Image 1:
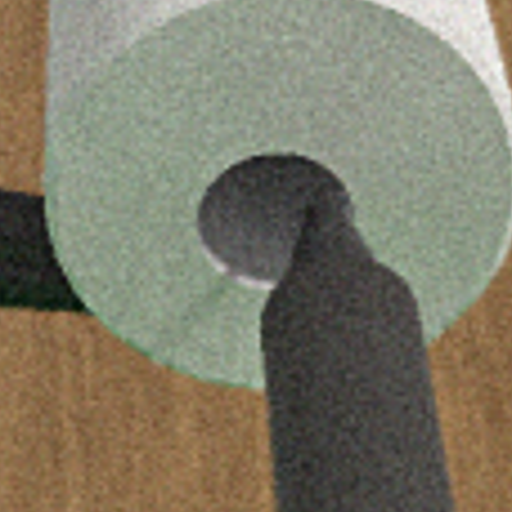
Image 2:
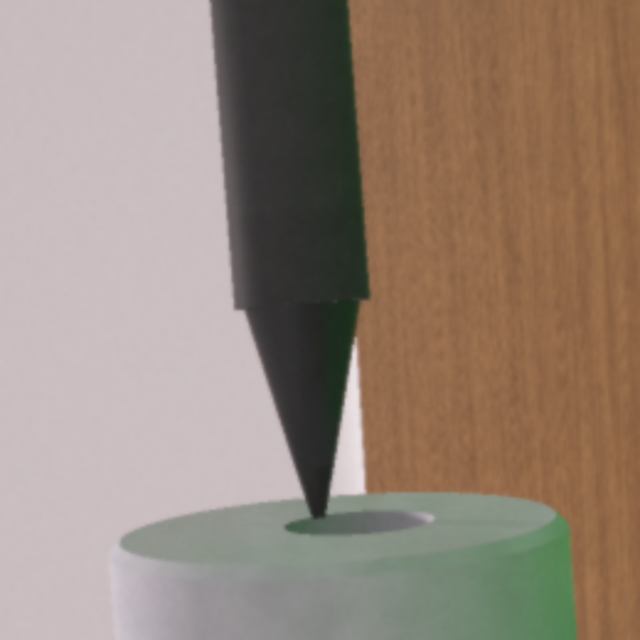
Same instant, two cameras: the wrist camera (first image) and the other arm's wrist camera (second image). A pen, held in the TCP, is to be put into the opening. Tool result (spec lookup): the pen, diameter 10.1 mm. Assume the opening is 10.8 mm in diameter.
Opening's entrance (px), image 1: (275, 222)
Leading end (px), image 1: (321, 193)
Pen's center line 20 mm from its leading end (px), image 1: (344, 362)
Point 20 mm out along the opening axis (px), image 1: (293, 393)
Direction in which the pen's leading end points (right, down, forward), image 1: [-0.05, -0.67, 0.74]
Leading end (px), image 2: (318, 517)
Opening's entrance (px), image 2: (358, 522)
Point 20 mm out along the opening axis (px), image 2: (337, 244)
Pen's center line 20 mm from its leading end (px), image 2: (297, 247)
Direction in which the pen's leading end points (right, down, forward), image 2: [0.08, 1.00, 0.04]
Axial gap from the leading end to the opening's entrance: 0.2 mm
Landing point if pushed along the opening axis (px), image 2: (318, 519)
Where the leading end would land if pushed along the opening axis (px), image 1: (321, 192)
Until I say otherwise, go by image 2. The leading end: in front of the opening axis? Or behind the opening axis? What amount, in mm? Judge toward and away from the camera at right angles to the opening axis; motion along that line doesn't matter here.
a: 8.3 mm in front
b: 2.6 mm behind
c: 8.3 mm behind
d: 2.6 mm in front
b
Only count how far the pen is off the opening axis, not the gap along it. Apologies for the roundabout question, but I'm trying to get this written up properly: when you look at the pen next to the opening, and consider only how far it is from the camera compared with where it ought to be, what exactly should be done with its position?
Move it closer to the camera
